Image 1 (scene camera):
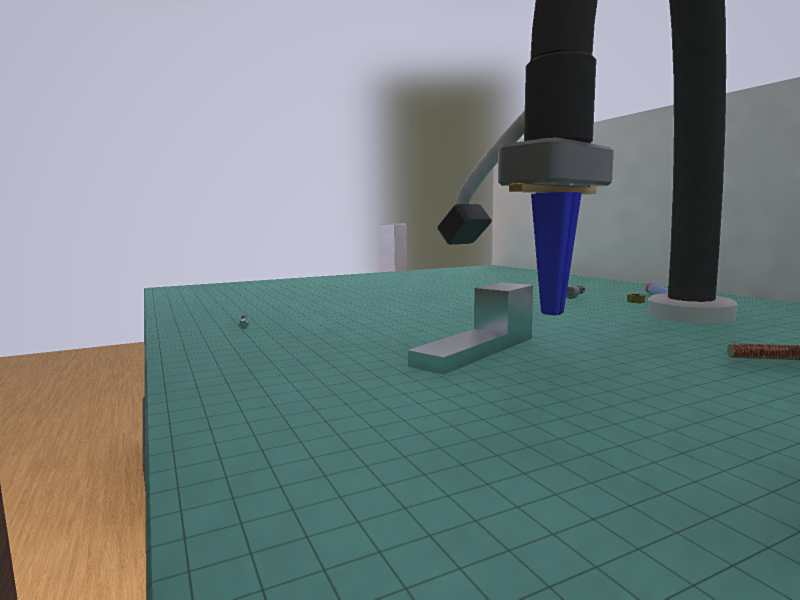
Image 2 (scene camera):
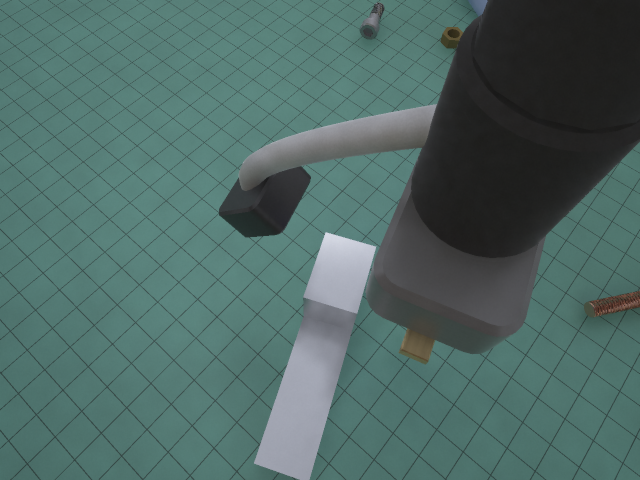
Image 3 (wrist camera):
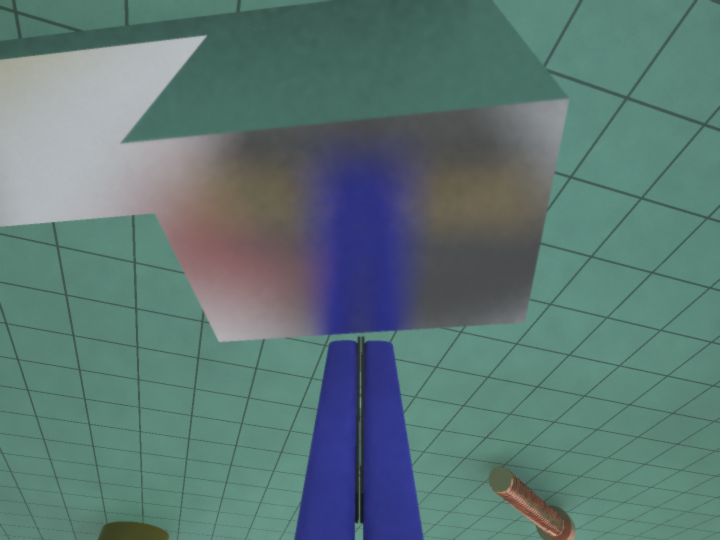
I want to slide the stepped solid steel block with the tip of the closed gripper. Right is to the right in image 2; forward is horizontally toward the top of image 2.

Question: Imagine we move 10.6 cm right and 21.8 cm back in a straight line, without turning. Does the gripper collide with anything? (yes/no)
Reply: no
